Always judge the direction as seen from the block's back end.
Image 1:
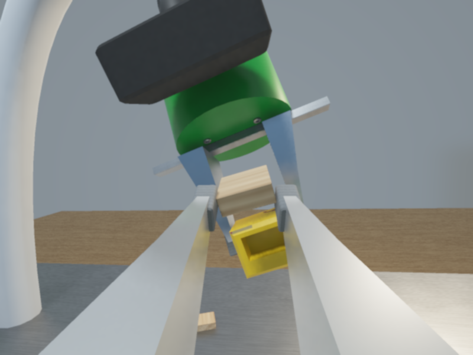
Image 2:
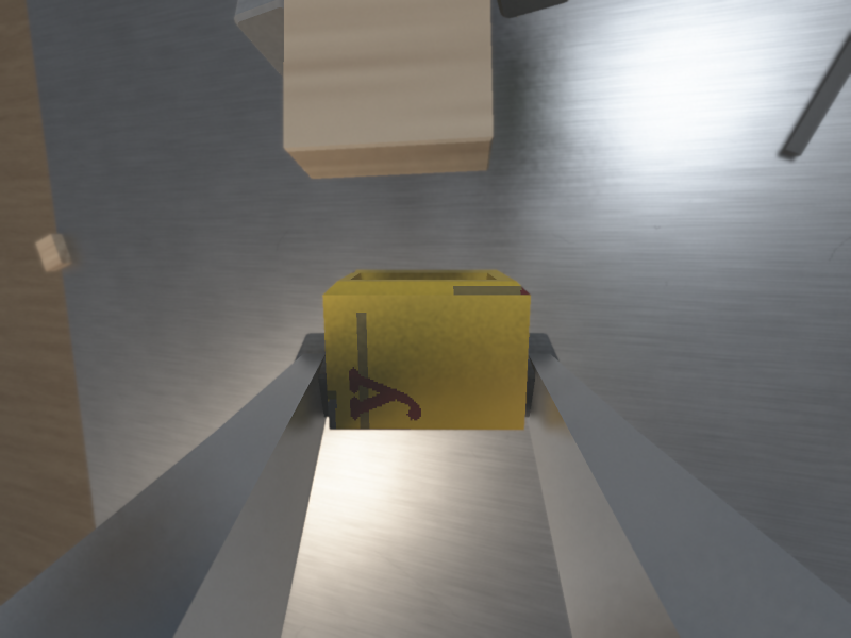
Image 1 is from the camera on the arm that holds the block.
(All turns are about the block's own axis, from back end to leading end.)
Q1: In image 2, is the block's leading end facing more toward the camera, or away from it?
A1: toward
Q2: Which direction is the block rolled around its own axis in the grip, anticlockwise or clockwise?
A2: anticlockwise
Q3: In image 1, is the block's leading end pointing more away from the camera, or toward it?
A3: away
